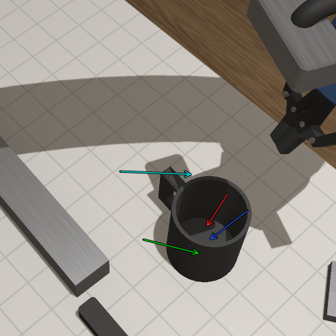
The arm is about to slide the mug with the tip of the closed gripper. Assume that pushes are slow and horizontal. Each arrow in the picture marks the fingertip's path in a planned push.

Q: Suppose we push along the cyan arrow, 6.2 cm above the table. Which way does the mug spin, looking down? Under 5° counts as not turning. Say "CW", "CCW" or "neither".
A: CW
